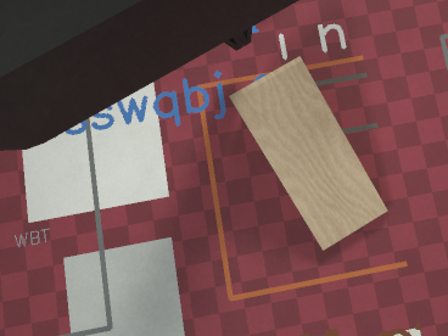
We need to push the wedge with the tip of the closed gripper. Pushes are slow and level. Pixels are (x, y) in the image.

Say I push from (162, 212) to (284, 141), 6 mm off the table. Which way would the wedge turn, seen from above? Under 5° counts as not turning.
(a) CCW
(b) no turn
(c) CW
c
